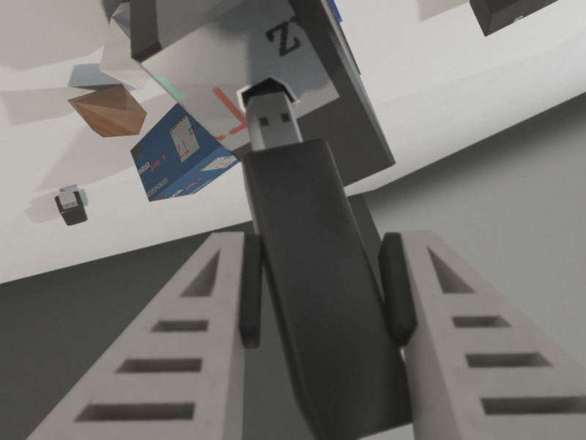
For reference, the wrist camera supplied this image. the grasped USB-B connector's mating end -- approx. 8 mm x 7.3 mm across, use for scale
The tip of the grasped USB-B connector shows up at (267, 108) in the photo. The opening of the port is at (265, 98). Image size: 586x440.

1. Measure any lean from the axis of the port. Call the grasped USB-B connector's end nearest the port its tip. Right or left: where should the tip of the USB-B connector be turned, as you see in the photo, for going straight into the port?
right

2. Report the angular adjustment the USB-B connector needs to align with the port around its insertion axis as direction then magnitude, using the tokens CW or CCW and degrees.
CCW 26.3

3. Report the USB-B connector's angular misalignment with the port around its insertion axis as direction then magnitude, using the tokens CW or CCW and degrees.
CW 26.3

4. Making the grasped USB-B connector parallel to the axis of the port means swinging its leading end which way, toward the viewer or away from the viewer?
away

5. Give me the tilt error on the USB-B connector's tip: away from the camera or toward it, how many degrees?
Toward the camera, 5.5°

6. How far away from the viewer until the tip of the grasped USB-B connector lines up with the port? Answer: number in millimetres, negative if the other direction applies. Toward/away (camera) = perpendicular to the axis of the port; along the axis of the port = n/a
-0.8
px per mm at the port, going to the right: 5.7
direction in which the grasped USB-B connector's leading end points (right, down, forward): [-0.25, -0.87, 0.42]
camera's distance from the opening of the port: 7.9 cm
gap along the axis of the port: 1.5 mm
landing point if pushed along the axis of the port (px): (266, 102)
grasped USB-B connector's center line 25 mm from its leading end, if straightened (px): (297, 229)
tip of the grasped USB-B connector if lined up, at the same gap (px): (267, 104)
